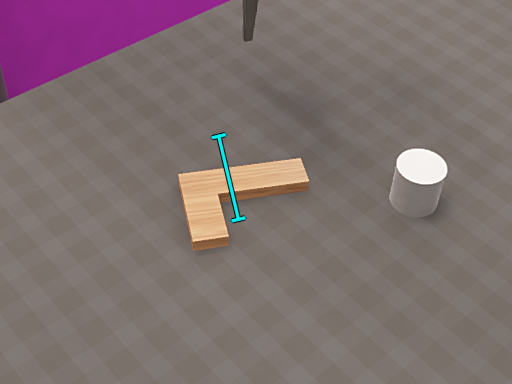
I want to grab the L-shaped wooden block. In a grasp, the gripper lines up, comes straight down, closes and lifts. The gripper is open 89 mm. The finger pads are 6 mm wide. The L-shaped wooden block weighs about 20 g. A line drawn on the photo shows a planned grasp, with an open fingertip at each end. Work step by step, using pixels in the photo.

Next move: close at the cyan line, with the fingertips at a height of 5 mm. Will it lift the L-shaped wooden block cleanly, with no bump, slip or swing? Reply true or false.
Open fingertips: (218, 136) and (238, 219)
Way in: clear.
The fingers overlap it by 5 mm from their tips.
Width at the pads: 24 mm
Once gripped, the pads press on it head-on.
Weight: about 20 g
Center of mass: (232, 194), 11 mm horizontally from the middle of where it's gripped
The pads can hold that.
Answer: true
